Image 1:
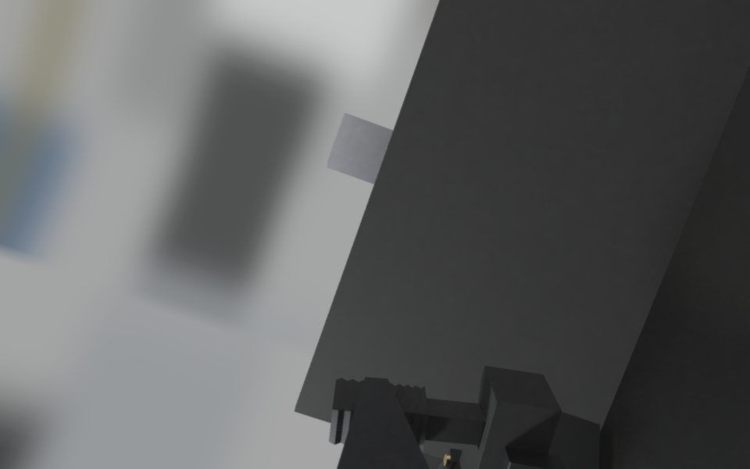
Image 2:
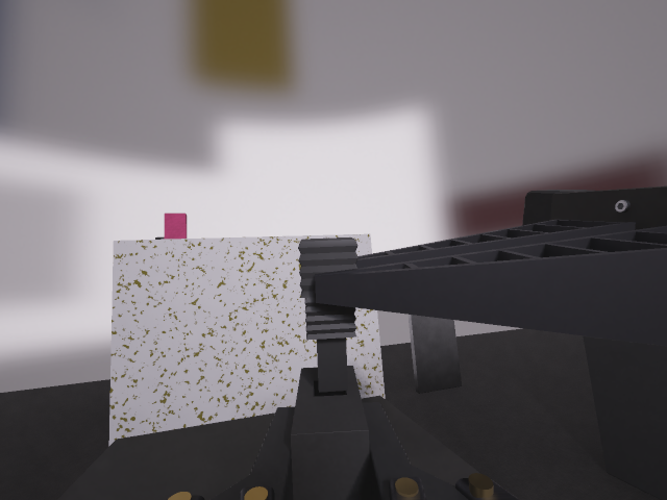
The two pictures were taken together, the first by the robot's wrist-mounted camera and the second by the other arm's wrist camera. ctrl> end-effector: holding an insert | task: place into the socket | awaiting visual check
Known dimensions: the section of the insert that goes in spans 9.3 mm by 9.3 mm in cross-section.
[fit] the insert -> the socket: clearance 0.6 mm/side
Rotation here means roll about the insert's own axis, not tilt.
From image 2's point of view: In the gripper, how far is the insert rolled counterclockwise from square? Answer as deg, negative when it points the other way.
0
